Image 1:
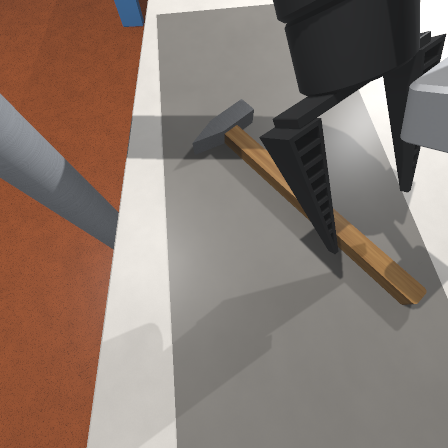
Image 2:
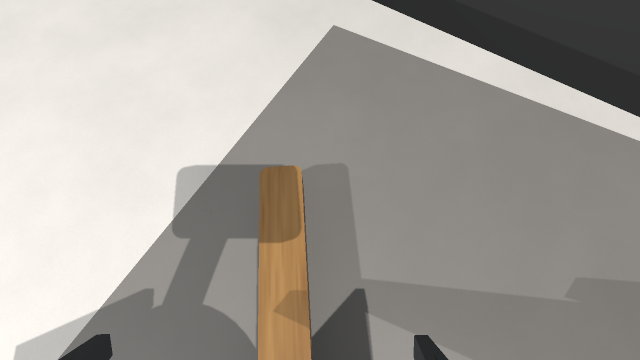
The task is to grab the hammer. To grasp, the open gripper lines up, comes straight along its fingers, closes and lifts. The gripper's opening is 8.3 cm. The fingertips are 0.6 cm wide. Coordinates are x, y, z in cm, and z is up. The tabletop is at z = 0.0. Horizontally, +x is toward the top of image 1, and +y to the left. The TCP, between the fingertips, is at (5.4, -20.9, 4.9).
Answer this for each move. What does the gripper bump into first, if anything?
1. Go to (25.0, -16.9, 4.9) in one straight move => Nothing
